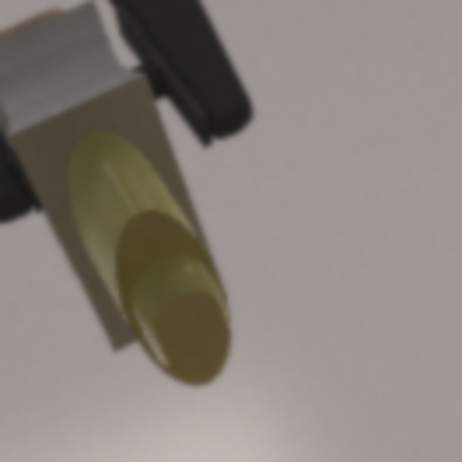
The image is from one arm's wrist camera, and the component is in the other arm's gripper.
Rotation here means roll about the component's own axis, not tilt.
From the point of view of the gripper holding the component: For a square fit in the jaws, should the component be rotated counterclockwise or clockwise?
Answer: counterclockwise
